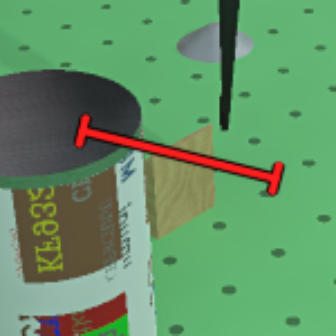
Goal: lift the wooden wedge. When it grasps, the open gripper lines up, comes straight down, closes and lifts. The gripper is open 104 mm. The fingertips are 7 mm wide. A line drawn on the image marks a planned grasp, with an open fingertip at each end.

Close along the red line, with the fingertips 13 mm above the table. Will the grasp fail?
Yes
